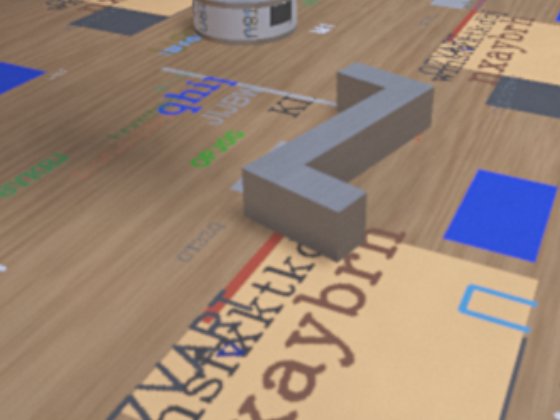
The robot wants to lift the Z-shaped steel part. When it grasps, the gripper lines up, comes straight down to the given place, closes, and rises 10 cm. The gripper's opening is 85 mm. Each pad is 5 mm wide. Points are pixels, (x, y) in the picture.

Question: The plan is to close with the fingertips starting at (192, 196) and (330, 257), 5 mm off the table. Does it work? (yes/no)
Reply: no
